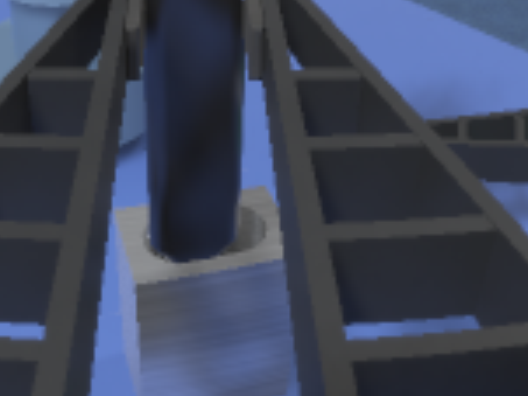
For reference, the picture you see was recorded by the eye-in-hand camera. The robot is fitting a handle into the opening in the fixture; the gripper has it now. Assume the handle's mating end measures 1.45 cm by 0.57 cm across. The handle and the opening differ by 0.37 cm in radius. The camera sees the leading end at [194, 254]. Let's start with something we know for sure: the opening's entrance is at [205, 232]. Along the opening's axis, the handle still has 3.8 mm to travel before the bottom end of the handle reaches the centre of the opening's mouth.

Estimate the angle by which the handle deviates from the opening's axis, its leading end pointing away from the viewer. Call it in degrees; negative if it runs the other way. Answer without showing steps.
0

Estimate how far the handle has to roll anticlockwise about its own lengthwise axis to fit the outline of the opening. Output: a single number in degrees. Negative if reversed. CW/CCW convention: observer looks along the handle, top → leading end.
0

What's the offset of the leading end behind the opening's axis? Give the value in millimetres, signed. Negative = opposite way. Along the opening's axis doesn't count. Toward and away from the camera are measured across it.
-9.6

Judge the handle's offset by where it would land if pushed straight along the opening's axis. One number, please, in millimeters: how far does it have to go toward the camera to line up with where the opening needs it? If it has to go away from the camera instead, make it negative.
-9.6 mm

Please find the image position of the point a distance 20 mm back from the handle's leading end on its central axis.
[194, 156]

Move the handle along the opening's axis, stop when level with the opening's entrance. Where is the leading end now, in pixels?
[194, 270]

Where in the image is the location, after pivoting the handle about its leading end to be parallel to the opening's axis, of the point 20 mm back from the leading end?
[194, 156]

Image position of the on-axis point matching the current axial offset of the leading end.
[205, 215]

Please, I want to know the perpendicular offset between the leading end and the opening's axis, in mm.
9.8 mm
